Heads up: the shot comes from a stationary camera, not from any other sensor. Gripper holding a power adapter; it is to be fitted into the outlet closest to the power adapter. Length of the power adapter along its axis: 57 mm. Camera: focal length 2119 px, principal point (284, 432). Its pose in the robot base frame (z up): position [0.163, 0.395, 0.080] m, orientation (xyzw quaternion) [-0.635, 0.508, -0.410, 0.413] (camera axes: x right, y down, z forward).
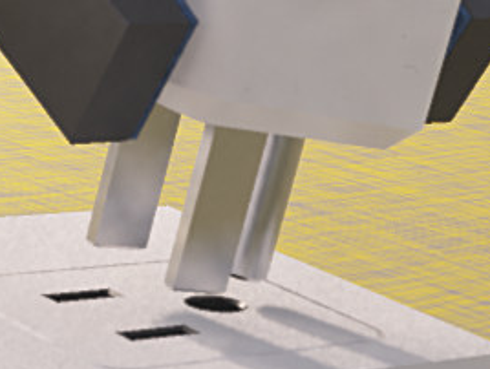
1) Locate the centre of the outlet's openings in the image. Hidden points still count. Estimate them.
(165, 309)
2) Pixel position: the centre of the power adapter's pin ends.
(195, 272)
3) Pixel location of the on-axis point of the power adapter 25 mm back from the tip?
(264, 16)
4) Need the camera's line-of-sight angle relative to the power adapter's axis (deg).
78°
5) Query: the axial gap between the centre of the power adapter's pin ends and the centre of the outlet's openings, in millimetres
3.1 mm
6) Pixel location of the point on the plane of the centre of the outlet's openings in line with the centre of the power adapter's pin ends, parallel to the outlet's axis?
(192, 304)
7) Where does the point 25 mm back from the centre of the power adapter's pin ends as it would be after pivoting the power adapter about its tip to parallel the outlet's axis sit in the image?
(219, 9)
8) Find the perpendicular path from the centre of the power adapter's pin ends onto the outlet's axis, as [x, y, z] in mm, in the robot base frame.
[-2.9, 2.1, 0.0]
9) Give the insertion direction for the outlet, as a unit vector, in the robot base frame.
[0.00, 0.00, -1.00]
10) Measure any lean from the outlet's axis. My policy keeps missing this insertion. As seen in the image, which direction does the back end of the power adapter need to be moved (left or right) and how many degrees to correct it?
Left, 9 degrees
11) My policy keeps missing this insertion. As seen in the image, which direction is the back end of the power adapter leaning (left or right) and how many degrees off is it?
Right, 9 degrees
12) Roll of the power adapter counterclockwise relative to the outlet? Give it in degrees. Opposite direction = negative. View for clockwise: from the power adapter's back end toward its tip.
+2
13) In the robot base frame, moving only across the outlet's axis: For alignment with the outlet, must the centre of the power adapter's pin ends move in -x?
Yes
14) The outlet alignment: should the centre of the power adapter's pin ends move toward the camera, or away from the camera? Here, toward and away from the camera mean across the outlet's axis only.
Toward
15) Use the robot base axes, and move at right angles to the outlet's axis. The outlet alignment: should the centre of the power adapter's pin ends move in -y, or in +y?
+y
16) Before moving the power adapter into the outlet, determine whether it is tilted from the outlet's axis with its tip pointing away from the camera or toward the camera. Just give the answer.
Toward
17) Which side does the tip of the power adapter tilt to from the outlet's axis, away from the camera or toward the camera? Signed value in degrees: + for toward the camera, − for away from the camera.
+2
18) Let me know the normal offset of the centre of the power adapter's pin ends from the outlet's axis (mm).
3.6 mm
